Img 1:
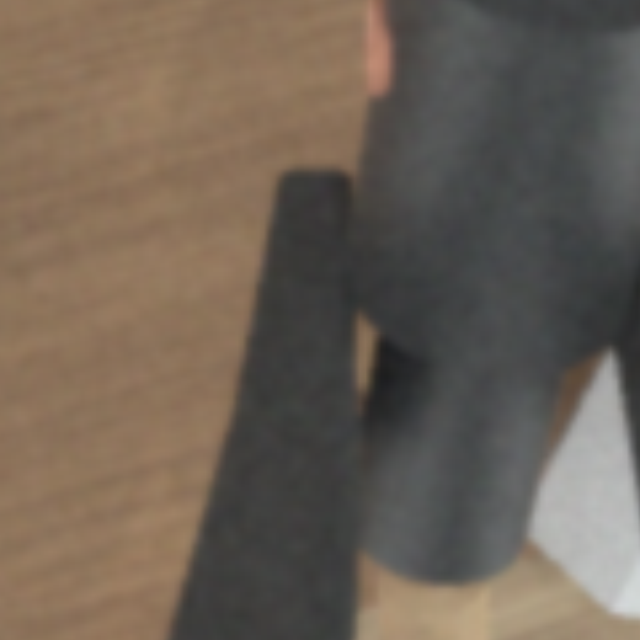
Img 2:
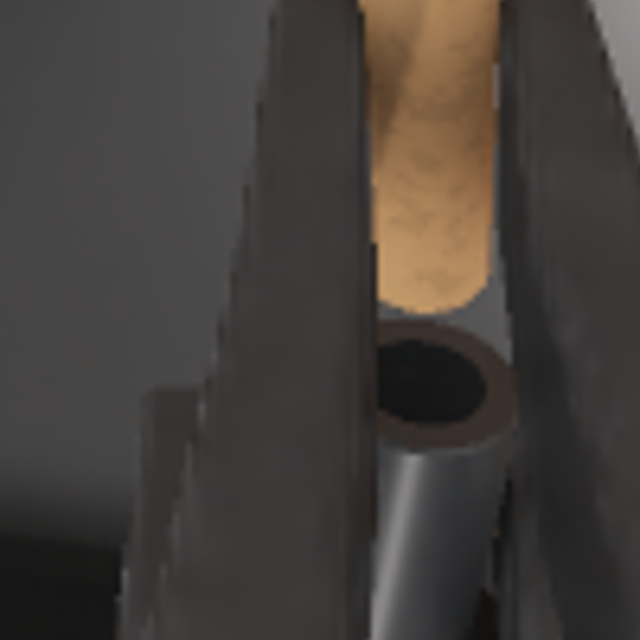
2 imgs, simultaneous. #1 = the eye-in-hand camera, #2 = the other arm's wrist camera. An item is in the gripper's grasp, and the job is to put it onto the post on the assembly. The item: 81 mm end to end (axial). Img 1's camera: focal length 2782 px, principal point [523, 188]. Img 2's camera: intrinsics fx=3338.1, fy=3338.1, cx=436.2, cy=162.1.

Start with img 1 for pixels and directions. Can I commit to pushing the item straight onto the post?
No. Tilt the item's back end 9° to the left and 9° away from the viewer, pivoting on its leading end. Move the item 3 mm away from the viewer. Then guide it straight on.
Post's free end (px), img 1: [433, 567]
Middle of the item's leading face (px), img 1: [436, 522]
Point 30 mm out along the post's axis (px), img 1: [427, 180]
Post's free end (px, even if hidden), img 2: [425, 276]
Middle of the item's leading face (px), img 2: [423, 382]
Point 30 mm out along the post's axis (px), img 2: [419, 586]
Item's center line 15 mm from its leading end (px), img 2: [384, 565]
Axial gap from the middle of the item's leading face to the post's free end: 6 mm
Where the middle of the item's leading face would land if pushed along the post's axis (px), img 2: [424, 315]
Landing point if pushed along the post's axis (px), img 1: [437, 594]
